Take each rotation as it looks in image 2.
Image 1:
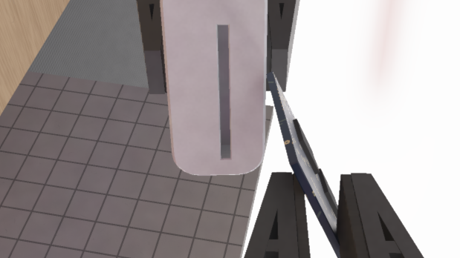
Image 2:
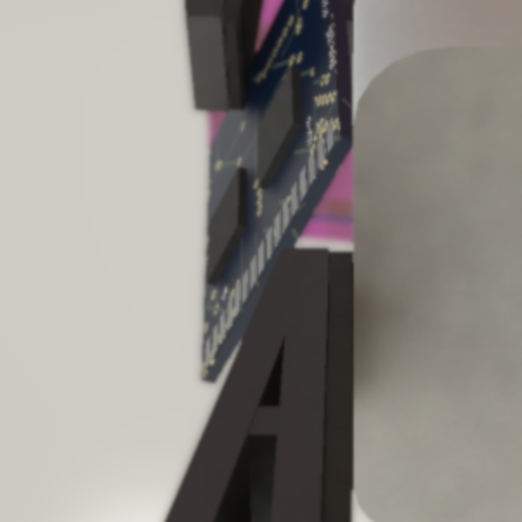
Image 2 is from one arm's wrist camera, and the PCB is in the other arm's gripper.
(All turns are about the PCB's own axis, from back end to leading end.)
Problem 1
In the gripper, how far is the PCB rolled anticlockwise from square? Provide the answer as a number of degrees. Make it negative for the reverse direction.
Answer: -24.4
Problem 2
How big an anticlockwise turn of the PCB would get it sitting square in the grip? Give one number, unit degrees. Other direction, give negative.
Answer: 24.4
